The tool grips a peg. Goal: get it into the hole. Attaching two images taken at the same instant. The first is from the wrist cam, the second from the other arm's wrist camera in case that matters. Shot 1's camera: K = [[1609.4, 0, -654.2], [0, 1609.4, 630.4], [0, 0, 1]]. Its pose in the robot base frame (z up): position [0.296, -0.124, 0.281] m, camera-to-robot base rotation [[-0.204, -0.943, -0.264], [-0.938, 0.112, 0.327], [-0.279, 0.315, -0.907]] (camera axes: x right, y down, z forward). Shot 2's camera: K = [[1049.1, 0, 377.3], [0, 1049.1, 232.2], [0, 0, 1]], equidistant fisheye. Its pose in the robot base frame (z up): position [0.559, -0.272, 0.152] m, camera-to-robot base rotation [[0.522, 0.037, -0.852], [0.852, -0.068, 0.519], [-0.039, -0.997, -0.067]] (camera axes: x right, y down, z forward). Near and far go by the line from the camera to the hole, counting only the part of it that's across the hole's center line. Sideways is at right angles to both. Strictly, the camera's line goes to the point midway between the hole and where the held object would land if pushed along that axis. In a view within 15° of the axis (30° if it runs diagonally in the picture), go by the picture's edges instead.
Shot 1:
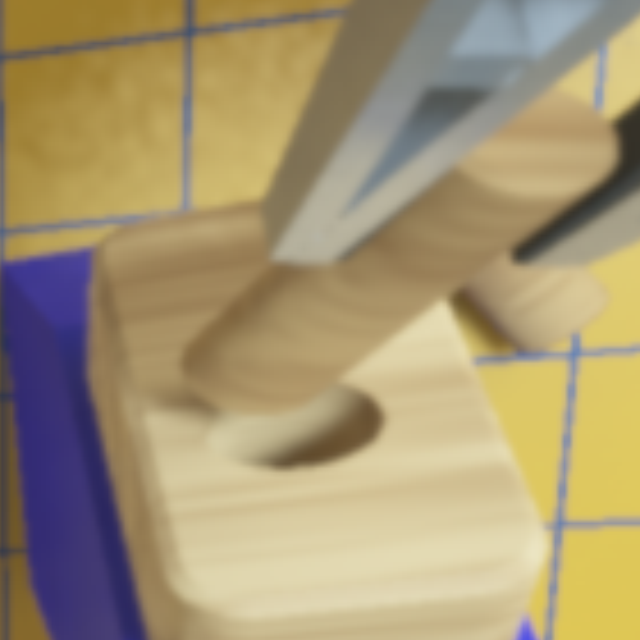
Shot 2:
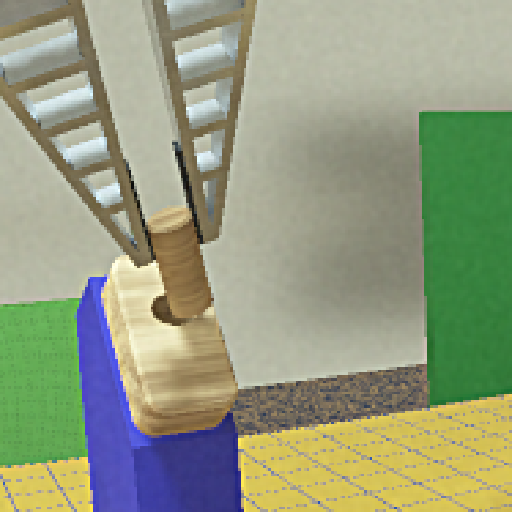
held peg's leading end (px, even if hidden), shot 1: (246, 374)
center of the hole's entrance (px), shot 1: (292, 423)
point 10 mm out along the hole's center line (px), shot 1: (303, 348)
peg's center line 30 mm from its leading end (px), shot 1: (459, 193)
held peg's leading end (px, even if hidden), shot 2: (192, 306)
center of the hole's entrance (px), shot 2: (174, 308)
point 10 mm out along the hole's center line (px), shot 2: (183, 292)
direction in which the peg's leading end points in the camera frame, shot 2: [0.06, 0.71, 0.70]
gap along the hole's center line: 5.0 mm
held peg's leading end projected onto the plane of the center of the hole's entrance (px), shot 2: (188, 314)
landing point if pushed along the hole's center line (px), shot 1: (242, 410)
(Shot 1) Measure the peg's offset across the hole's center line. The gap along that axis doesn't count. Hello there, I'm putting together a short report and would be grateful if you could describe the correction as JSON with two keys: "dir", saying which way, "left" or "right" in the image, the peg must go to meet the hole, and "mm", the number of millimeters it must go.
{"dir": "right", "mm": 4.4}
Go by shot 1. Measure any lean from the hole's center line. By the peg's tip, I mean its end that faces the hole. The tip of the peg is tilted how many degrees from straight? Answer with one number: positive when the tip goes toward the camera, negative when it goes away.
-12°
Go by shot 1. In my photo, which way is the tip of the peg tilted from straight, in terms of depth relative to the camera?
Away from the camera
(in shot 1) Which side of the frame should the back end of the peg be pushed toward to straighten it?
Left
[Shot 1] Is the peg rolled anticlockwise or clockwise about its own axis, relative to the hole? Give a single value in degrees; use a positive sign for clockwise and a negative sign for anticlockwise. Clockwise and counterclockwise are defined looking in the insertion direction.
-3
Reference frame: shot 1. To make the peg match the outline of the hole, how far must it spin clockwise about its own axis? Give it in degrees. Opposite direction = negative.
3
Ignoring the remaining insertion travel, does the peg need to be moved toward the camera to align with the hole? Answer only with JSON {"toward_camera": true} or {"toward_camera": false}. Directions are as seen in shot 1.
{"toward_camera": true}
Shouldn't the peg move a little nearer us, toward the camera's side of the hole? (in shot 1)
Yes
